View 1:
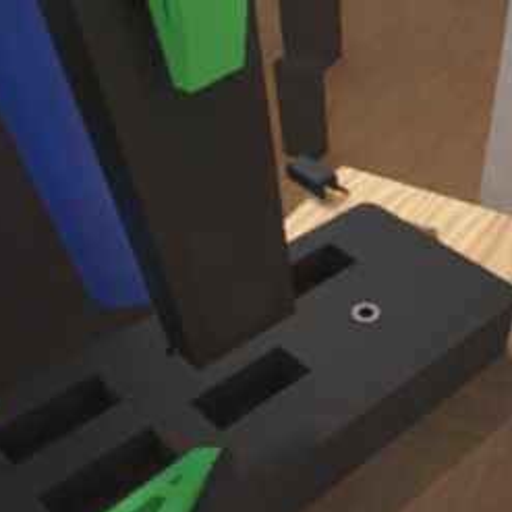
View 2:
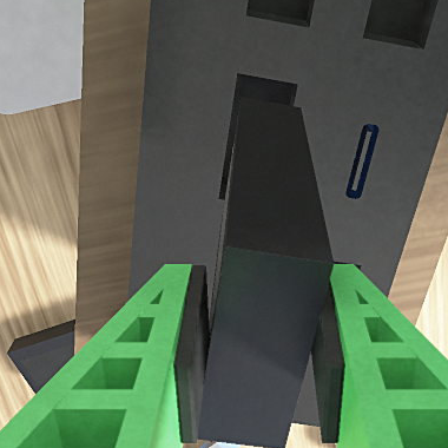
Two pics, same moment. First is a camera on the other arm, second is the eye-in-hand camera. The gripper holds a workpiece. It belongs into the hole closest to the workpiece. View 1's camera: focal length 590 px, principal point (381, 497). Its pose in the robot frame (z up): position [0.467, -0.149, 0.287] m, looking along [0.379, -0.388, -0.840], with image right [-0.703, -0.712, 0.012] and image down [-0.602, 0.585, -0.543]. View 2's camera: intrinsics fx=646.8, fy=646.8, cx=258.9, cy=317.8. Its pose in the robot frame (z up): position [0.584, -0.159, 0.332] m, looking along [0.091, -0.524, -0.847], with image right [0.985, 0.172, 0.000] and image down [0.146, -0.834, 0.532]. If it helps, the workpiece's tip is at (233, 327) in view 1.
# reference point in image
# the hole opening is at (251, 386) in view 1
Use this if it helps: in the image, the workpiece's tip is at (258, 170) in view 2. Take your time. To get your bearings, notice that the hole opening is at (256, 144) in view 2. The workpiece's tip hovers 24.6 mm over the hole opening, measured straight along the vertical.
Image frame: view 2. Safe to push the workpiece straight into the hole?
Yes. It's lined up and straight, so push it straight in.
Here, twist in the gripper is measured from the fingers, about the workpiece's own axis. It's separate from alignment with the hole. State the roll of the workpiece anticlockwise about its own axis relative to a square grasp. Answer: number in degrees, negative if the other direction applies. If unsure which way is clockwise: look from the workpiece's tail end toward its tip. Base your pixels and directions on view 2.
-10
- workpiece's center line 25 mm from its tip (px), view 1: (214, 252)
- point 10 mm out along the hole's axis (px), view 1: (245, 363)
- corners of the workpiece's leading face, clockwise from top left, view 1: (168, 344), (265, 288), (296, 312), (198, 371)
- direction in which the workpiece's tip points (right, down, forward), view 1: [-0.01, 0.54, 0.84]
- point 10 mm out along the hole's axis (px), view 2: (256, 155)
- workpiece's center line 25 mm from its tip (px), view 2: (258, 207)
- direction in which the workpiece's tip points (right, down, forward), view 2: [0.00, -0.53, 0.85]
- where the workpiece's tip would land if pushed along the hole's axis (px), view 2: (258, 142)
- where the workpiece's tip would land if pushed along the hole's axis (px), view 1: (248, 386)
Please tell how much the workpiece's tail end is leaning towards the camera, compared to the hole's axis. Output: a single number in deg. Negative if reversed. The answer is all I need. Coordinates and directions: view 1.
0
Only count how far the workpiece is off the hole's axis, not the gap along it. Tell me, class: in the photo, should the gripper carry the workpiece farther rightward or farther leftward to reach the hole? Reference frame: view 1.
It should carry it farther rightward.
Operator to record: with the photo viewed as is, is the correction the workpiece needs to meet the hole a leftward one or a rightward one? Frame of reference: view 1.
Rightward
